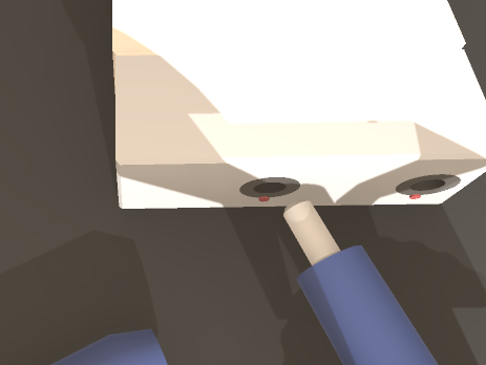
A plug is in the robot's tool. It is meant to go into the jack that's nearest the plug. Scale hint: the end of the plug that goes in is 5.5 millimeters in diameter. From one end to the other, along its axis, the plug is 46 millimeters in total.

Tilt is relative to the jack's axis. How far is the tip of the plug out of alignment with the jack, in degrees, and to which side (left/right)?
21 degrees, left

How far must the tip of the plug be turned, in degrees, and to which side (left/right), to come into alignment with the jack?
21 degrees, right

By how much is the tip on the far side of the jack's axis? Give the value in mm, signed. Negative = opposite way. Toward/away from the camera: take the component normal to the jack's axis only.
-0.7

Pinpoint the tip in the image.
x=294, y=204

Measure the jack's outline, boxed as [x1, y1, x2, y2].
[253, 182, 286, 193]

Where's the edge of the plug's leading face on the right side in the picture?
x=303, y=199

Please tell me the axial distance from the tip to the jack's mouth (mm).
3.8 mm

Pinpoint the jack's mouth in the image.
x=269, y=187
